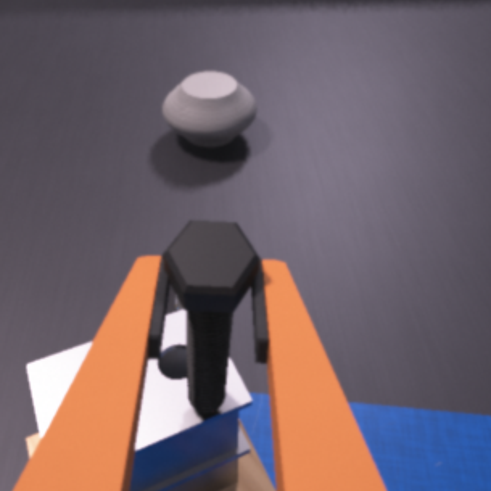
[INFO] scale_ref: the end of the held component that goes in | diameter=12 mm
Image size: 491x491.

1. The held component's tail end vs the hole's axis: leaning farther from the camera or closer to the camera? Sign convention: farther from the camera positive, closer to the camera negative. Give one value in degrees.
-12.1
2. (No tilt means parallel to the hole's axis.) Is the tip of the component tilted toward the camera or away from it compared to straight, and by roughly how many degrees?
Away from the camera, 12.1°
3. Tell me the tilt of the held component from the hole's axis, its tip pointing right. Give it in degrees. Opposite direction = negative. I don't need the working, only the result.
-1.1
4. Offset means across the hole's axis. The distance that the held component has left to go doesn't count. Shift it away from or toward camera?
Away
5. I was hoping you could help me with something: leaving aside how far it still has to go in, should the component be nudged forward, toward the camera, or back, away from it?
back
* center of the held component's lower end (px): (206, 393)
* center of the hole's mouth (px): (177, 361)
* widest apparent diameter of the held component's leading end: 39 px
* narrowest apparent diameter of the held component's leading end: 38 px
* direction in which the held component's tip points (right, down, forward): [-0.03, 0.73, 0.68]
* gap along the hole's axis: 3.0 mm
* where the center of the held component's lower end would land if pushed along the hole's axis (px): (206, 399)
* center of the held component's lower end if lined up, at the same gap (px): (177, 355)
